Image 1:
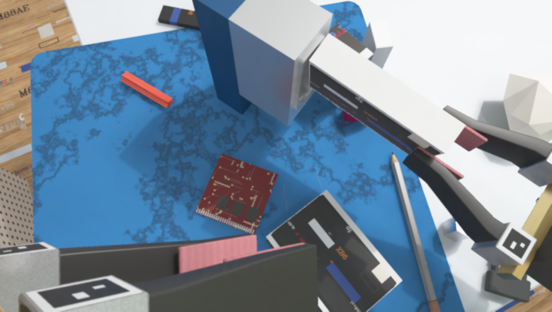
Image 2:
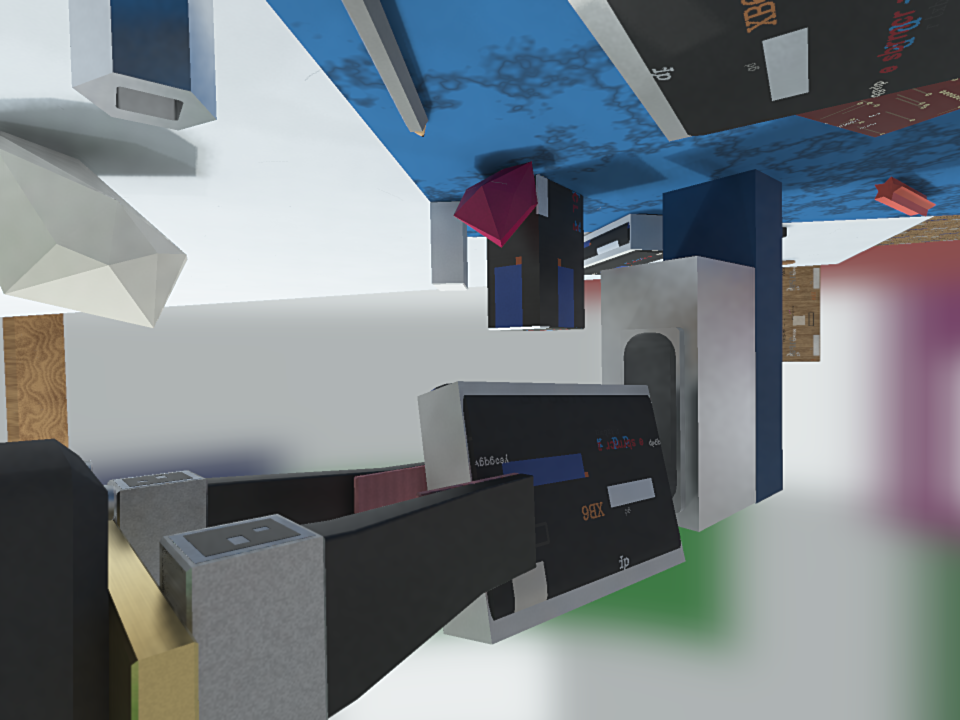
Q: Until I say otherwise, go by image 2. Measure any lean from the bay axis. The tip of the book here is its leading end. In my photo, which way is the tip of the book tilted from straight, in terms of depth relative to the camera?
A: Away from the camera
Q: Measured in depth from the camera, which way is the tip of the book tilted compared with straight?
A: Away from the camera
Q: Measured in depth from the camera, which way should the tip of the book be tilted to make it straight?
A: Toward the camera
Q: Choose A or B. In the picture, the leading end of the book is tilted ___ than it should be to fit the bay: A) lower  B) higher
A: A
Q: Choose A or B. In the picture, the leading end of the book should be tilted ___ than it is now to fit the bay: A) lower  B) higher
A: B
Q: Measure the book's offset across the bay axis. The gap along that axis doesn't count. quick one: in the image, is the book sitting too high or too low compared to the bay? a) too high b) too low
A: b
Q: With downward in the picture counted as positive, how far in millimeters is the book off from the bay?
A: +18.7 mm
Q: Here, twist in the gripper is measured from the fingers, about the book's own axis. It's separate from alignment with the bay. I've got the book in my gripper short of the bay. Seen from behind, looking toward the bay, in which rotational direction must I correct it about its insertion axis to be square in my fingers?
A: Clockwise
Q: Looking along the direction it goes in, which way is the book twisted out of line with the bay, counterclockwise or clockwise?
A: It's twisted 16° counterclockwise out of line.
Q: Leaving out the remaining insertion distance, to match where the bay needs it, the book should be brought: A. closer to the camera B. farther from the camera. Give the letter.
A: A
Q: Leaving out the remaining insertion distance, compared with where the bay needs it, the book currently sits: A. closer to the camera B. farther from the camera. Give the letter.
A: B
